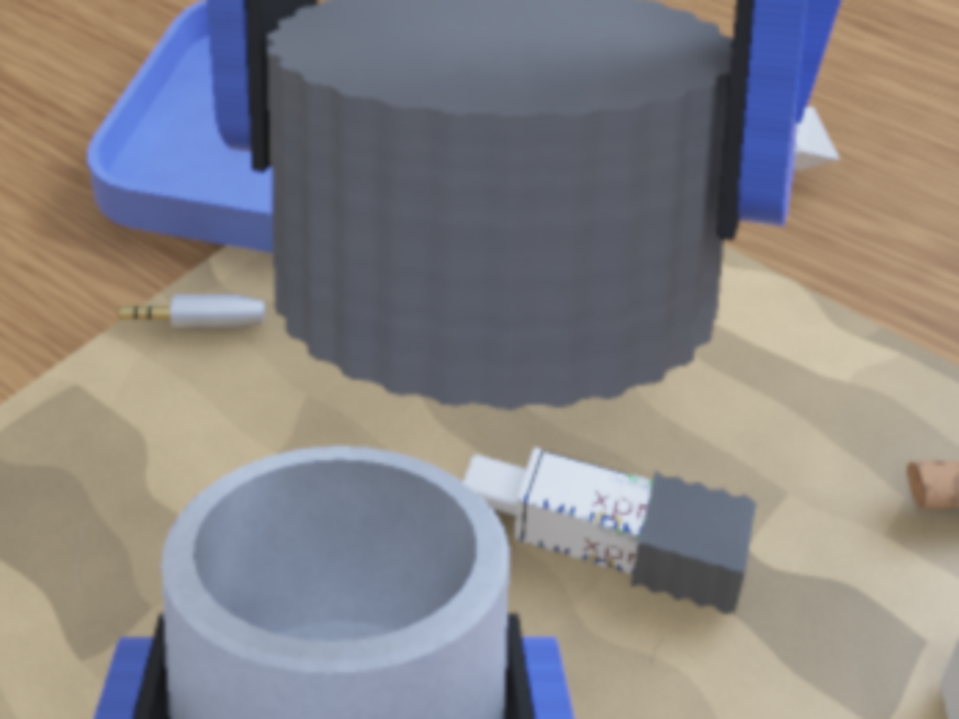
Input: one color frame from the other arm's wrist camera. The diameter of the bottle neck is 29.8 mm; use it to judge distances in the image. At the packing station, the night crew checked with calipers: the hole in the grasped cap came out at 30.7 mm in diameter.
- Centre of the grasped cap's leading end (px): (493, 290)
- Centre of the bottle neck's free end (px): (335, 541)
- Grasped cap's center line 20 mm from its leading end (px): (499, 55)
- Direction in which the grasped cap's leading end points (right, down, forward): [0.00, 0.95, 0.30]
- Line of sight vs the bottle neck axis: 53°
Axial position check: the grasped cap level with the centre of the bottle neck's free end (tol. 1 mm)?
No
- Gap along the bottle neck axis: 23.7 mm
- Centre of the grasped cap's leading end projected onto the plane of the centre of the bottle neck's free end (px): (486, 537)
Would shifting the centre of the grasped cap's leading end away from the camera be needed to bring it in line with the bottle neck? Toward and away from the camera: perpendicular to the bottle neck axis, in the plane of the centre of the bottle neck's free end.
No
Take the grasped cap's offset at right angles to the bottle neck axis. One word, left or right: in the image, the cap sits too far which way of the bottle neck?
right
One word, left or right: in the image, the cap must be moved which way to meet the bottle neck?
left
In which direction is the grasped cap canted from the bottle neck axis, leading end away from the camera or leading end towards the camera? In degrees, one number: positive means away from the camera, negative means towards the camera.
0
